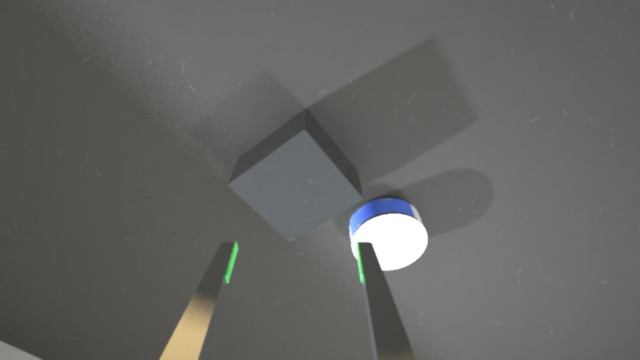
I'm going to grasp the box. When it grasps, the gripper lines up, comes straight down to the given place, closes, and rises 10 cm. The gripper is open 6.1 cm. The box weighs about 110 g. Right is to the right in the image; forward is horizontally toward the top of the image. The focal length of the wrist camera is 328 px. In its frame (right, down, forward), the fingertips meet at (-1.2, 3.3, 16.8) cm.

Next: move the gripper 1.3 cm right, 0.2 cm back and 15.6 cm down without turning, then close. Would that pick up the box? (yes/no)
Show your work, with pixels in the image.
Open fingertips: (286, 127) and (352, 127)
Their height above the table: 3.0 cm
Way in: clear.
The fingers overlap it by 2.2 cm from their tips.
They meet a corner or a slope.
That's too steep for friction to hold.
Answer: no

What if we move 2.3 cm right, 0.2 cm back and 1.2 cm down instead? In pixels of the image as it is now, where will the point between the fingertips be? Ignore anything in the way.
(340, 231)

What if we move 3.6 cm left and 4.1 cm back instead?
(237, 297)

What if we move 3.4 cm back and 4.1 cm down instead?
(301, 238)

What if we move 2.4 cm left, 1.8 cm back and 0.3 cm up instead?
(252, 273)

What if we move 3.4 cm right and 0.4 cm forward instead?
(363, 239)

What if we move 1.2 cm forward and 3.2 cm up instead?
(292, 279)

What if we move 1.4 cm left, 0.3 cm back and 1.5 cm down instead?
(273, 230)
